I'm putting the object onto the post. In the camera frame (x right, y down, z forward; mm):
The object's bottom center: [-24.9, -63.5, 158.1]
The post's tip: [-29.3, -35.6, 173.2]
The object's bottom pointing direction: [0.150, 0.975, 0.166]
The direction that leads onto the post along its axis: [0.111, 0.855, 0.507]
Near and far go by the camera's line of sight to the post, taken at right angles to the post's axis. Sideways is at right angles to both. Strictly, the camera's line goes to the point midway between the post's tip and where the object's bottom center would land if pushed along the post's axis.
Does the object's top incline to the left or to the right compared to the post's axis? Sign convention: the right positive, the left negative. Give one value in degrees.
1
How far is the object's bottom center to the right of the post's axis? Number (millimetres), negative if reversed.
8
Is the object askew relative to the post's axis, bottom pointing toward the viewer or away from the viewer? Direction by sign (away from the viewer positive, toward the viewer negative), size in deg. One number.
-21
